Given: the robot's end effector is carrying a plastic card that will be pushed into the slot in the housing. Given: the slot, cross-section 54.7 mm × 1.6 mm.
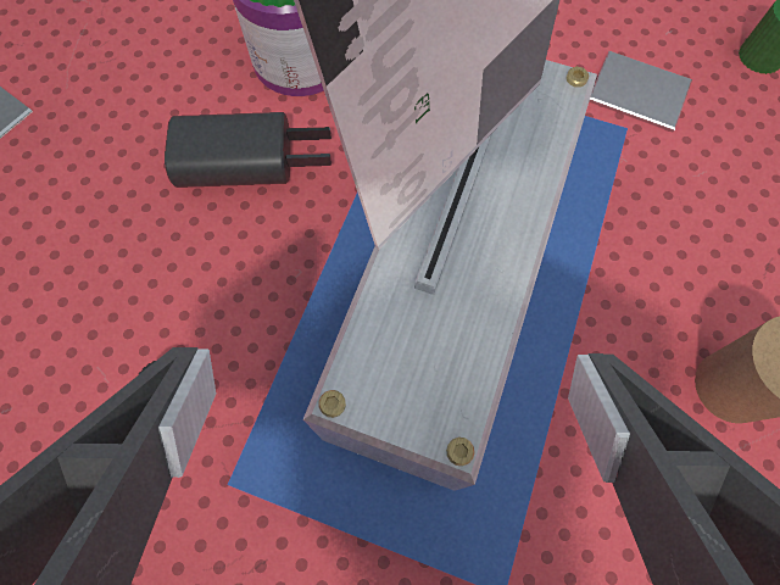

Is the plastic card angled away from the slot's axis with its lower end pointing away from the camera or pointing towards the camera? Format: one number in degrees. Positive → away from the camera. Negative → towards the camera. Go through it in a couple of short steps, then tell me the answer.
If it were straight, the plastic card would be seen about 34° from end-on
It's seen about 29° from end-on
Its top leans 34 - 29 = 5° towards the camera, so its lower end points away from the camera
So: 5
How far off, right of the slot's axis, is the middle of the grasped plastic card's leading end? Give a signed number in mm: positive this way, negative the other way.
-1.4
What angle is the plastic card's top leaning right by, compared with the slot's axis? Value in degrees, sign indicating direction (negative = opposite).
-5
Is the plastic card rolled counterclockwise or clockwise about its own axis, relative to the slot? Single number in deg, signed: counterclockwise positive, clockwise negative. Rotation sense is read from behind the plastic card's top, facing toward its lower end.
-23
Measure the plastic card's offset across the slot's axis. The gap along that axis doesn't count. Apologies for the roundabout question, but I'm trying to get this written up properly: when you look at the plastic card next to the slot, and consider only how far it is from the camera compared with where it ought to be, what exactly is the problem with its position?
It's too close to the camera
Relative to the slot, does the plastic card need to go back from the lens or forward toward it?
Back from the lens, 7.3 mm.
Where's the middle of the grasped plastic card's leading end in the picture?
(460, 163)
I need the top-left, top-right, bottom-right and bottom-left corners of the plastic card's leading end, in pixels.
(532, 86), (536, 88), (383, 245), (380, 242)
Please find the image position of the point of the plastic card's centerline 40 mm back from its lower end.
(465, 35)
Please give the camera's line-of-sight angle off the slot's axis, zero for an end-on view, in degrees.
32 deg
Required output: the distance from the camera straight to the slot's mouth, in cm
15.4 cm
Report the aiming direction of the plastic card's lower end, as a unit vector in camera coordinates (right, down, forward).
[0.10, 0.29, 0.95]
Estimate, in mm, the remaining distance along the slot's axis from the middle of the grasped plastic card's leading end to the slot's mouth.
21.7 mm
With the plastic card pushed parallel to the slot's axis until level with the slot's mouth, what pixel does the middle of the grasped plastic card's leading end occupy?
(450, 211)
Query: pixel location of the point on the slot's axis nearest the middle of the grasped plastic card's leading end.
(472, 138)
